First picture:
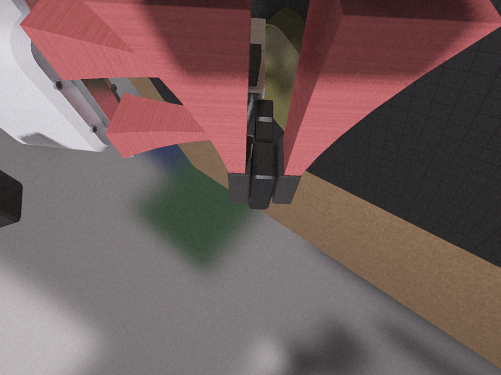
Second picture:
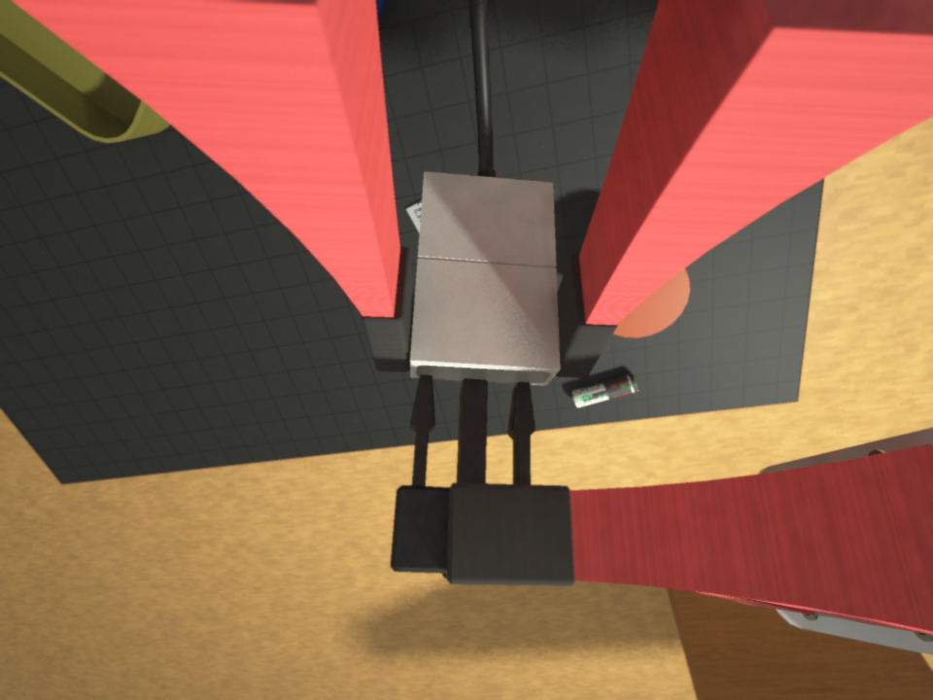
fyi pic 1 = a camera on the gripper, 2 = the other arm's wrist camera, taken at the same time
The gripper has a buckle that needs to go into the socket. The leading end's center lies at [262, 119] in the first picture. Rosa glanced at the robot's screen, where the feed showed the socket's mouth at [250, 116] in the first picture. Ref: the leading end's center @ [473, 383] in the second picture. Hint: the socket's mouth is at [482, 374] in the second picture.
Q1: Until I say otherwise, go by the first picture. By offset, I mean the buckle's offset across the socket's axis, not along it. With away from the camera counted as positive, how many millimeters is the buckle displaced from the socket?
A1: 2 mm
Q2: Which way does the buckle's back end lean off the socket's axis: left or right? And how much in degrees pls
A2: 0°
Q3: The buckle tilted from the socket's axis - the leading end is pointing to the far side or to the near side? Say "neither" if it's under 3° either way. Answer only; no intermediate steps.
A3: neither
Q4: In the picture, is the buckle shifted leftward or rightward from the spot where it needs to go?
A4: It's shifted rightward.
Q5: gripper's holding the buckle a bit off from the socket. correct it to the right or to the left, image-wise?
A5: to the left
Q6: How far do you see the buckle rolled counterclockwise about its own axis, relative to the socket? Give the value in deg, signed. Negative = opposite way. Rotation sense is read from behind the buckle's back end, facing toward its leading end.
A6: -2
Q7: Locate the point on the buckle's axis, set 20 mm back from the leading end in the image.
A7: [261, 149]
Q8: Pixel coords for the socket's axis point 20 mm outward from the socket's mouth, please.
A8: [249, 146]
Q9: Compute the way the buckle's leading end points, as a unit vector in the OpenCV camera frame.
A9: [0.04, -0.89, 0.45]
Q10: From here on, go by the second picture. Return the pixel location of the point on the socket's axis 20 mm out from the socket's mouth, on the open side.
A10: [481, 454]
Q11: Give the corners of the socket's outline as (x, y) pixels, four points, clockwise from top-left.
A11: [416, 364], [552, 372], [543, 383], [416, 376]
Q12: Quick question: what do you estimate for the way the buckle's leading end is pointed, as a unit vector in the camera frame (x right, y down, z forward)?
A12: [0.03, -0.93, 0.37]
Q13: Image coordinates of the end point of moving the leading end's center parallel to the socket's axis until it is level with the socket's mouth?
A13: [473, 382]
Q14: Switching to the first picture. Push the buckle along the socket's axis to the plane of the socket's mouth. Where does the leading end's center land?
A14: [262, 118]
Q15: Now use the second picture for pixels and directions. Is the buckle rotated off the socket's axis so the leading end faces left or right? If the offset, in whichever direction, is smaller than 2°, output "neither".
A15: neither
